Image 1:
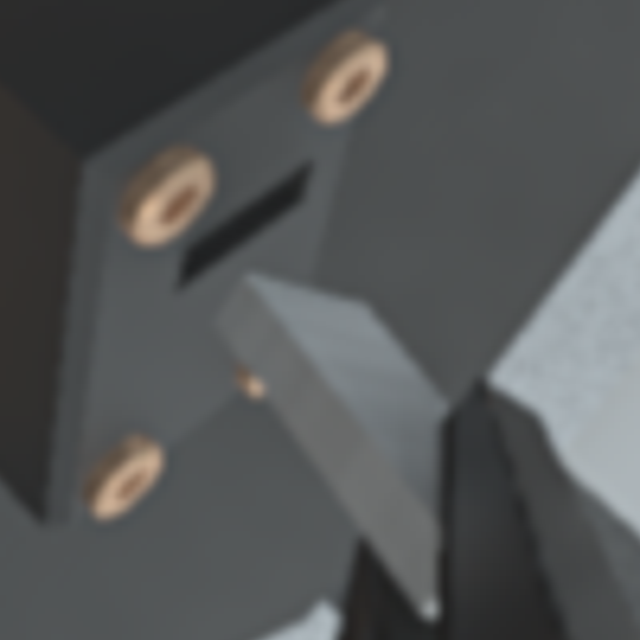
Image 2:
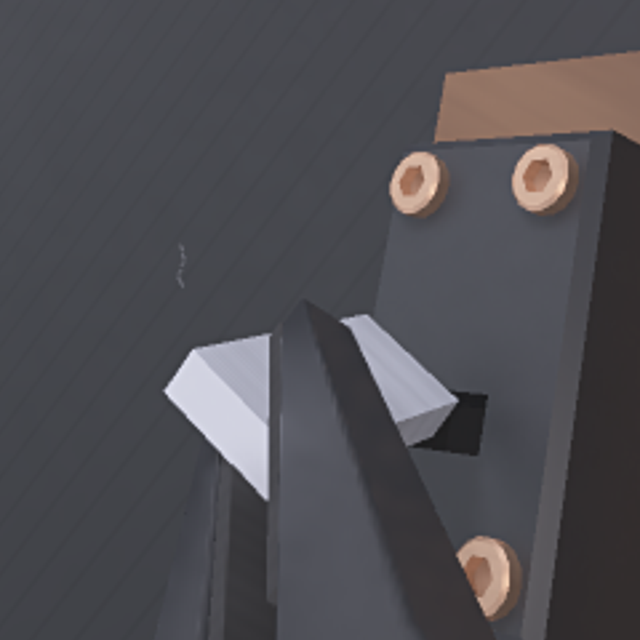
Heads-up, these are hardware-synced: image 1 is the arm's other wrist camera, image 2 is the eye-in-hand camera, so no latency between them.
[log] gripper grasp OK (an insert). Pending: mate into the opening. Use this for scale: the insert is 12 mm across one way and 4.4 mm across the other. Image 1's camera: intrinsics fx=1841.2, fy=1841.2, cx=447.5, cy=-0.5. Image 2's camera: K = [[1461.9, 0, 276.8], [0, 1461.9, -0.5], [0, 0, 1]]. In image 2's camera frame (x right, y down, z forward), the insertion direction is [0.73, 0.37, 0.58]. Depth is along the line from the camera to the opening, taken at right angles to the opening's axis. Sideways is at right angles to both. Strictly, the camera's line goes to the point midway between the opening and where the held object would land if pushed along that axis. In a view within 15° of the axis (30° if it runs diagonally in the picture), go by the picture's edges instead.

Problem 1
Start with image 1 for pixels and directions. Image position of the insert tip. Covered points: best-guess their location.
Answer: (291, 314)
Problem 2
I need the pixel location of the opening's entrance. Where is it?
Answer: (246, 224)
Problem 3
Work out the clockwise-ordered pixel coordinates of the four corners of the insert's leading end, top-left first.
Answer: (245, 273), (364, 306), (334, 353), (214, 324)
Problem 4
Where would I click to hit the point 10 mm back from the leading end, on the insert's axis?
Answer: (356, 398)
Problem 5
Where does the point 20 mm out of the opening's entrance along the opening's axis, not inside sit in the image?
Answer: (441, 404)
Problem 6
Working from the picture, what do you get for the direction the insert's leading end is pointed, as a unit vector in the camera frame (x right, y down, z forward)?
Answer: [-0.51, -0.46, 0.73]
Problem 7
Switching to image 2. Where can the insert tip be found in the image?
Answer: (398, 374)
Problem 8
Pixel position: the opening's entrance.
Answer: (431, 419)
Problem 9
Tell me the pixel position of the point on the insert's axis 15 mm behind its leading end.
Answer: (321, 396)
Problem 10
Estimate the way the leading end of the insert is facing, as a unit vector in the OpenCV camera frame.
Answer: [0.51, 0.09, 0.85]
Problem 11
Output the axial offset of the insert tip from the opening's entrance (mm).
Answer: 6.7 mm
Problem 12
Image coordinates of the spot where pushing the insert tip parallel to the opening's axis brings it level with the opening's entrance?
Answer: (445, 389)
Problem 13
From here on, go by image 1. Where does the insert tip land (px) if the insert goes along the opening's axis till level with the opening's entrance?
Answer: (229, 256)
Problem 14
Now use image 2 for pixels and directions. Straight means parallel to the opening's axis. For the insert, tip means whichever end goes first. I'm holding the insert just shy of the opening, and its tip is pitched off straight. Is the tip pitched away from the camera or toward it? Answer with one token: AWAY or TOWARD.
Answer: AWAY
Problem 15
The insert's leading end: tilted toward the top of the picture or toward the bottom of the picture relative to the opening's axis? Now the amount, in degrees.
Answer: Up, 15 deg
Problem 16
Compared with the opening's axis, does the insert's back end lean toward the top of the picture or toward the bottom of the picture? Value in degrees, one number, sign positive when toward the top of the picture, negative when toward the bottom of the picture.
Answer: -15
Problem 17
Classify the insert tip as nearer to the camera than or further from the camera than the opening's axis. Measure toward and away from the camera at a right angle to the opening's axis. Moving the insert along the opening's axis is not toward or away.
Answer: Nearer
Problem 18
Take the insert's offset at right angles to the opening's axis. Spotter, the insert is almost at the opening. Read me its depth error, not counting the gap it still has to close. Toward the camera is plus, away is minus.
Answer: +0.8 mm
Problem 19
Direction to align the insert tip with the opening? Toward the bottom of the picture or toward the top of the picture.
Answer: Down
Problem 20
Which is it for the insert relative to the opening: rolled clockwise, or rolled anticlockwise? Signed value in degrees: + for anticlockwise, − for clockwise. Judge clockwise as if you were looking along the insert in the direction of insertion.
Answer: -37
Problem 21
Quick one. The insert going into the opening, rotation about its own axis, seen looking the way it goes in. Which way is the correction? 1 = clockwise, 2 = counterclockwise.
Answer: 2
